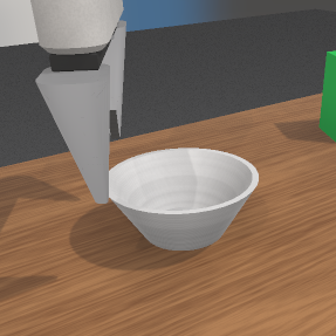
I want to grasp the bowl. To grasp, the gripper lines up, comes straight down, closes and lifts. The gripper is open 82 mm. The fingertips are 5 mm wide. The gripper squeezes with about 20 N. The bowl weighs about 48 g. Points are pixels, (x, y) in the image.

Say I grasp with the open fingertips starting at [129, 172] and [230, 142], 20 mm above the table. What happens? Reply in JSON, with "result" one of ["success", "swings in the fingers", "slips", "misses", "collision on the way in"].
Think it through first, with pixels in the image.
Way in: clear.
Between the pads: nothing. They close 7 mm to the side of it.
Answer: {"result": "misses"}
